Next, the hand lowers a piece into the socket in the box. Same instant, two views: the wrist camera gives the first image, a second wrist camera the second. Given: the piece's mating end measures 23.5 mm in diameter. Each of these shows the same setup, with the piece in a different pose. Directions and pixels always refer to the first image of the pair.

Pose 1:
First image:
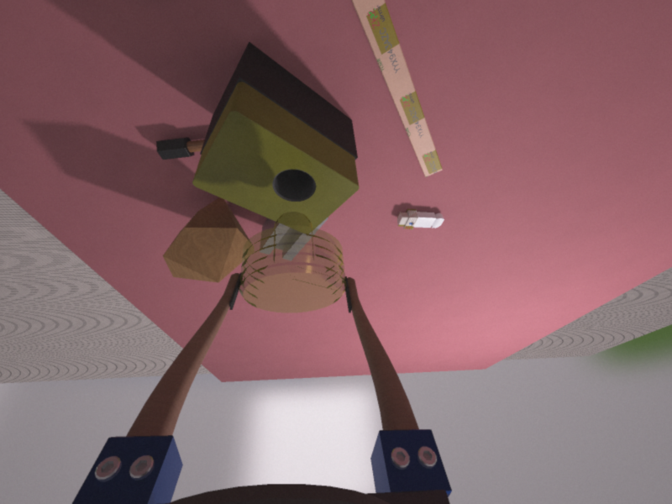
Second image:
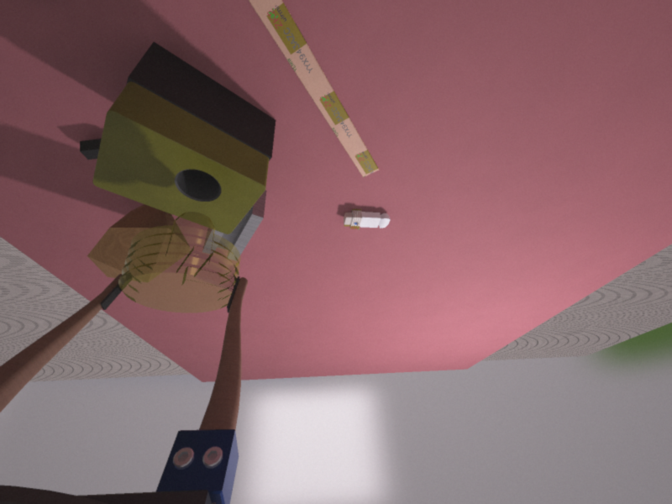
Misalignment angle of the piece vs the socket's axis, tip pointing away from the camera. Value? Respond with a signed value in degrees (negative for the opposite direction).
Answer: -3
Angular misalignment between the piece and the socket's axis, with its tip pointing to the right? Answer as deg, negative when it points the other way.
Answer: -2
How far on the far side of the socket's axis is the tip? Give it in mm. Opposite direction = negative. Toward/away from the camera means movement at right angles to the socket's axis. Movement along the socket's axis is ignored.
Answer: 10.7
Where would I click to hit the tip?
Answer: (293, 221)

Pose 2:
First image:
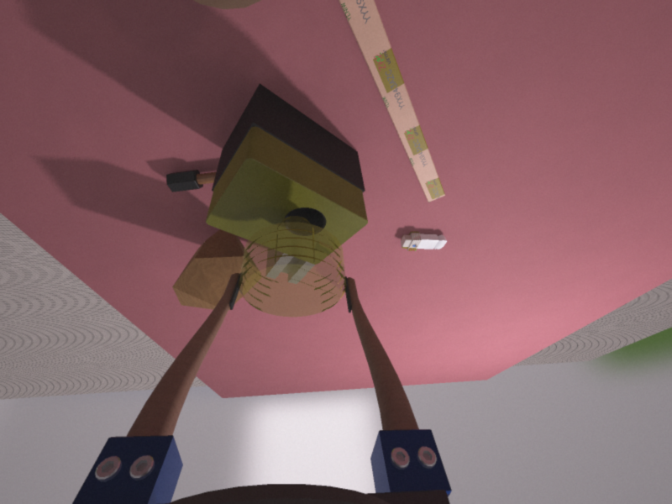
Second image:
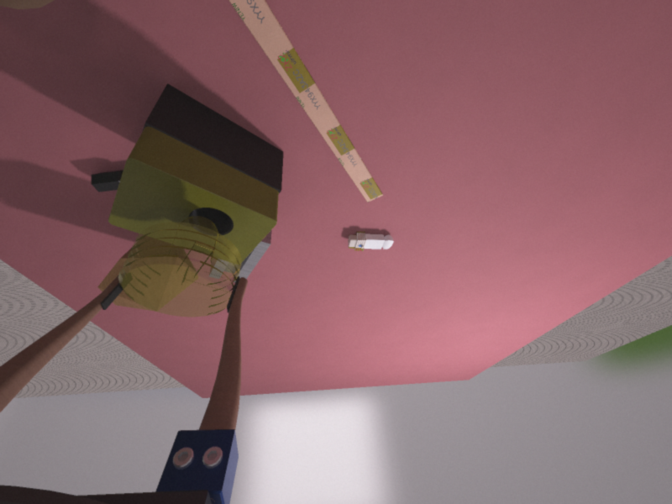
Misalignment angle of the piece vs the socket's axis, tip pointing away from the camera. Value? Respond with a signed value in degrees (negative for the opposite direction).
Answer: 3
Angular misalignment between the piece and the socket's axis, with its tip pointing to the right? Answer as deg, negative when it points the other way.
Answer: 1
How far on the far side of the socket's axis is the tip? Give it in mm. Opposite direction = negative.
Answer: -0.2
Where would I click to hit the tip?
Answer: (295, 226)

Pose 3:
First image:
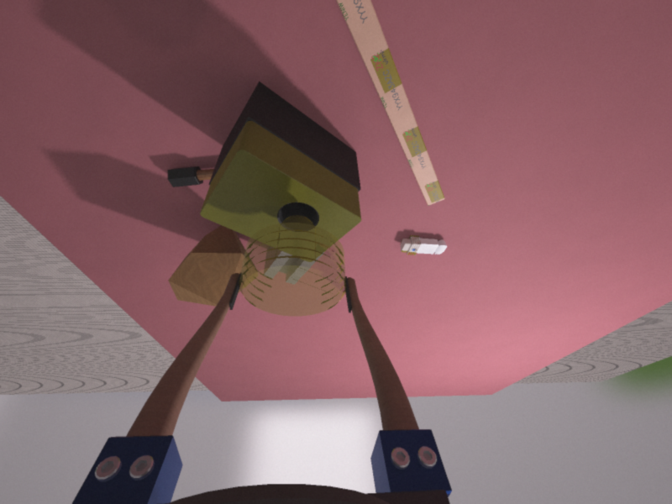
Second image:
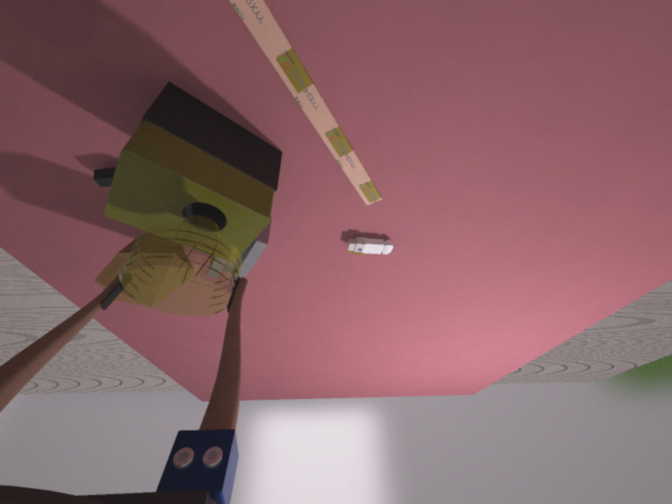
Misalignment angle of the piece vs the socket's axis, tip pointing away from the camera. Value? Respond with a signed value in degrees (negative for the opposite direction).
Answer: 0
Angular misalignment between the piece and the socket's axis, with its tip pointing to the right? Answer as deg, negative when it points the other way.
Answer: 0
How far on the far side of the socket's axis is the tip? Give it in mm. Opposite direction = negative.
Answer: 0.0
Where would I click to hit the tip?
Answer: (297, 225)

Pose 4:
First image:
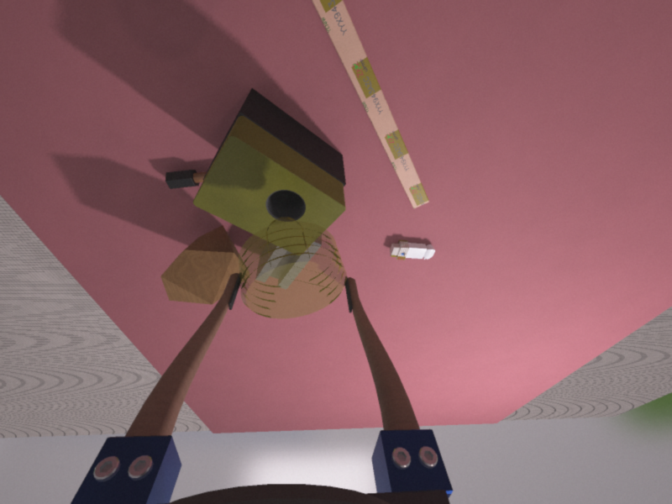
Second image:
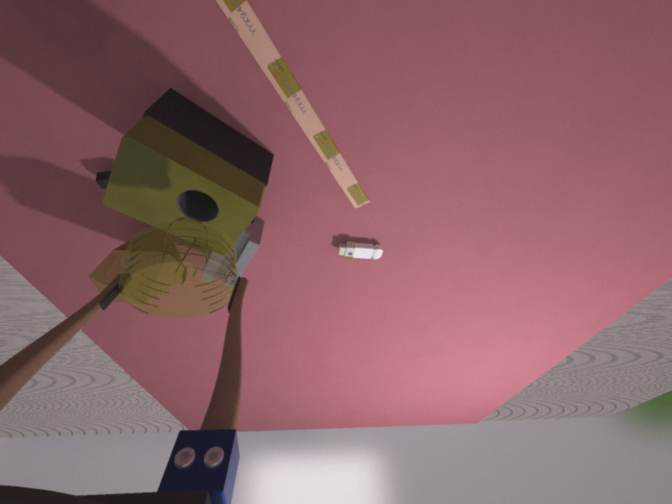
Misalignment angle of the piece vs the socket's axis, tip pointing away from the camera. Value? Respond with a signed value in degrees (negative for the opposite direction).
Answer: -2
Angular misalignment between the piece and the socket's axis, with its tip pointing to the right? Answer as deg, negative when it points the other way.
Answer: -13
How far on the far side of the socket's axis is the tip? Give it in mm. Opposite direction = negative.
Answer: -0.2
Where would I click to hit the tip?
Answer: (283, 228)

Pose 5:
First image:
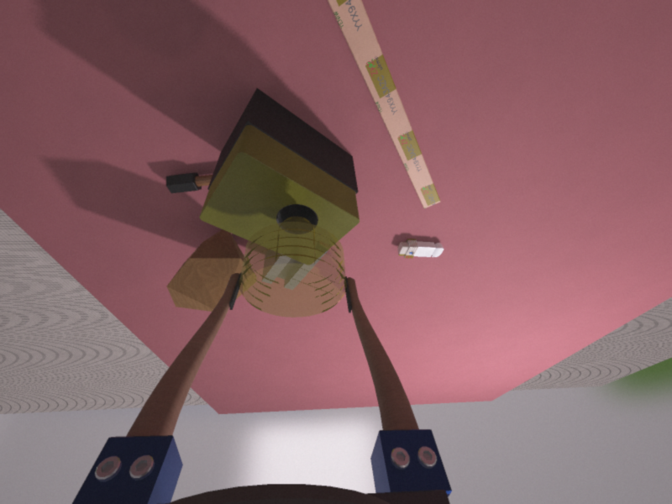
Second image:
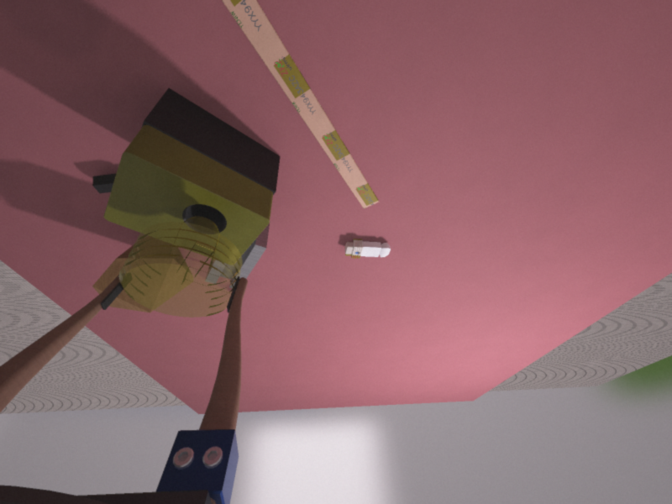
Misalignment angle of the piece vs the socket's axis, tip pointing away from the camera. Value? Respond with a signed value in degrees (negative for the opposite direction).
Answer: 0
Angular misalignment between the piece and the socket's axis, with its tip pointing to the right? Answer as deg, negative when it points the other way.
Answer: 0
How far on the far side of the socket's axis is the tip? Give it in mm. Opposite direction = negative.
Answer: -0.7
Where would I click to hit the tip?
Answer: (297, 227)

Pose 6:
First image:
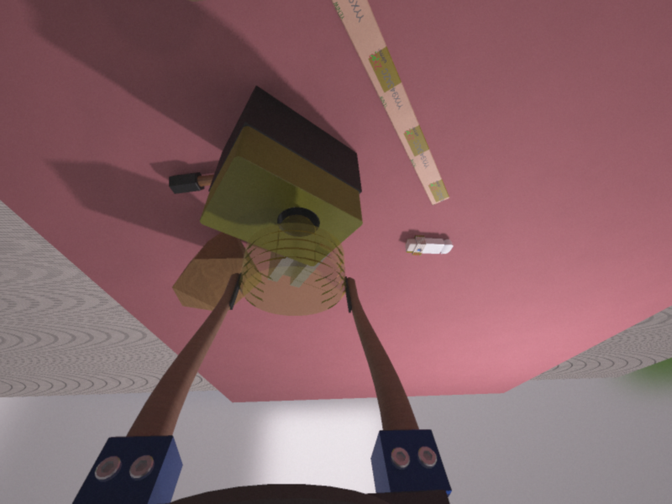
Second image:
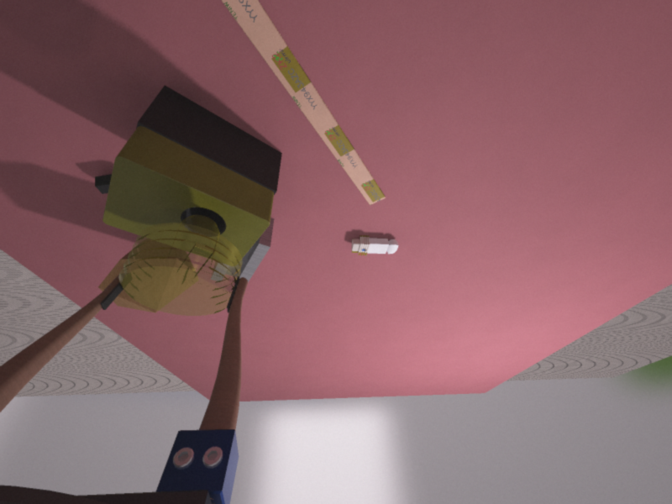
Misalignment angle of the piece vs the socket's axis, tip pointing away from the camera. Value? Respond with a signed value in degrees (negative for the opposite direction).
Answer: -1
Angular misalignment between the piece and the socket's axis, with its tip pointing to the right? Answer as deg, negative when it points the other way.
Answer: 0
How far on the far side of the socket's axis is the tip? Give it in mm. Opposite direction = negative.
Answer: -0.4
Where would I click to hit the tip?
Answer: (297, 225)
